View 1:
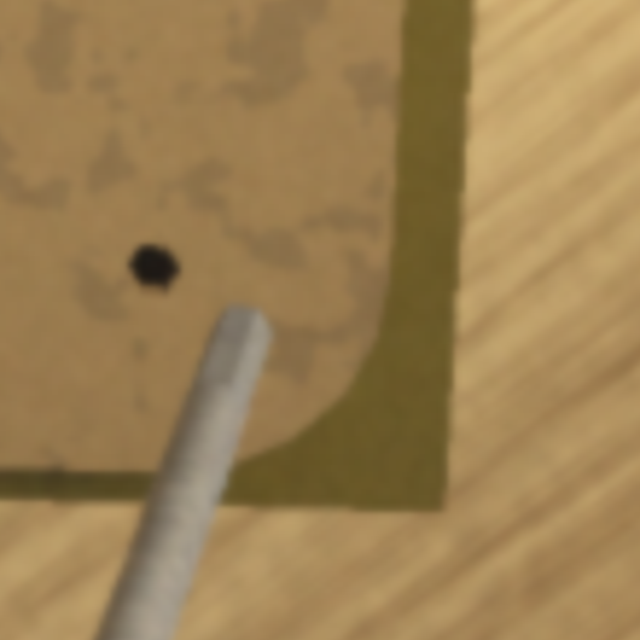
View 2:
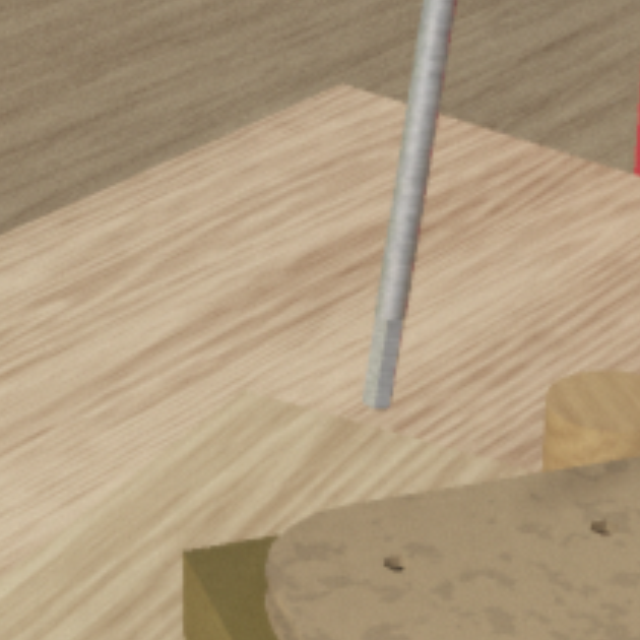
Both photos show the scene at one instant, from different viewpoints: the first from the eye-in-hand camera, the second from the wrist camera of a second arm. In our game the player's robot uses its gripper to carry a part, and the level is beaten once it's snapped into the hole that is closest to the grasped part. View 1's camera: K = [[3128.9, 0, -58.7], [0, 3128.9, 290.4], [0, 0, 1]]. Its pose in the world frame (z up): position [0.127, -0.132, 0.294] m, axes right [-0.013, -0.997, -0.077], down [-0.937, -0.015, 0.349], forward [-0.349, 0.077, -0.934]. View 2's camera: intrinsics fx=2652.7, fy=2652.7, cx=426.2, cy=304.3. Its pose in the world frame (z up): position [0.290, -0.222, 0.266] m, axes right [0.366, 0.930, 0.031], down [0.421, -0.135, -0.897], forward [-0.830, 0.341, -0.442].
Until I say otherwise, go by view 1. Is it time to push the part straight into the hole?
No. Tilt the part's rear end 9 deg to the right and 4 deg toward the viewer, pivoting on its tip. Move the part 5.2 mm to the left and 5.0 mm away from the viewer. Then guide it straight in.

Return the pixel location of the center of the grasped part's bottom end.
(242, 329)

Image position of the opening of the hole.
(153, 269)

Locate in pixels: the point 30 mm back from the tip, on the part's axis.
(145, 604)

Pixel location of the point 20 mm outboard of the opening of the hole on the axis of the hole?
(147, 392)

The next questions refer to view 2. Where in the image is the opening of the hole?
(398, 563)

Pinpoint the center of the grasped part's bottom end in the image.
(376, 404)

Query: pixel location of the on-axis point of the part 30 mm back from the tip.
(420, 126)

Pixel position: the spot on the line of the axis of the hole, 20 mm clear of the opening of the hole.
(403, 402)

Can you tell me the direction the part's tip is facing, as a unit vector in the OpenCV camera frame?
[-0.15, 0.93, 0.32]

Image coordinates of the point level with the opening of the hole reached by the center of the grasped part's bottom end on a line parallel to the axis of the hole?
(371, 595)

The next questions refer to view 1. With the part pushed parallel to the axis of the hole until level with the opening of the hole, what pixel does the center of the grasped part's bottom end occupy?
(237, 191)
